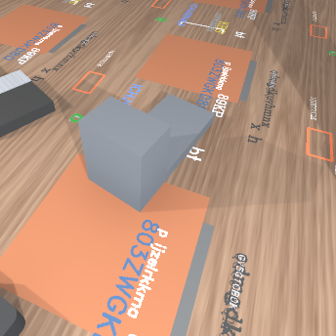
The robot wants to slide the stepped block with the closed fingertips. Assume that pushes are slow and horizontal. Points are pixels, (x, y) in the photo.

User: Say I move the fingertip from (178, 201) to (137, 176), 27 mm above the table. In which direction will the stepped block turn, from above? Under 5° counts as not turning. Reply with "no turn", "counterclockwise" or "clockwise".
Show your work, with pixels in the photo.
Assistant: In the photo, it goes mostly left.
The center of mass is at (141, 146).
The push's line passes below the center of mass.
Pushing left, below the center of mass, turns it clockwise.
Answer: clockwise
